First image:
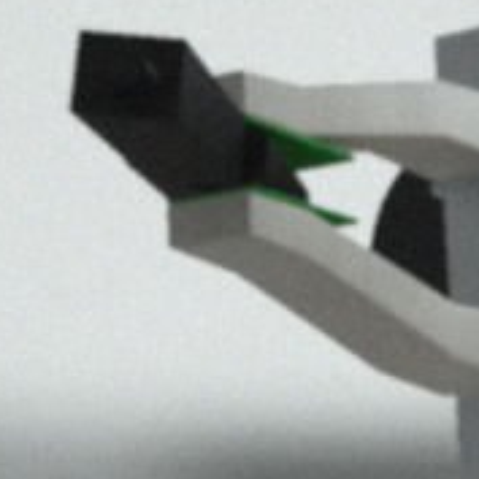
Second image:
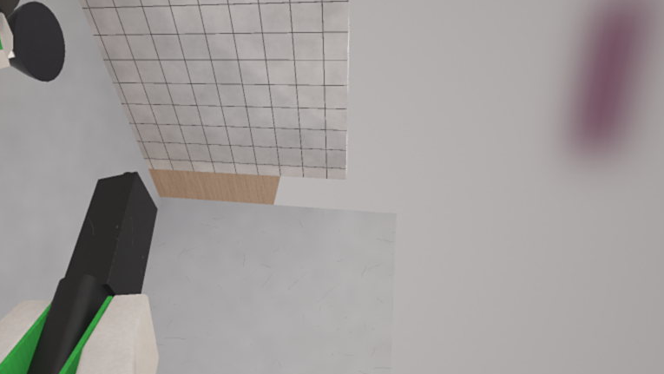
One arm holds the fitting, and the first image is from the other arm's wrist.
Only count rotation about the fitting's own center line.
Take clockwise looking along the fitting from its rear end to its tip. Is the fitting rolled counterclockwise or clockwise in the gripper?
counterclockwise
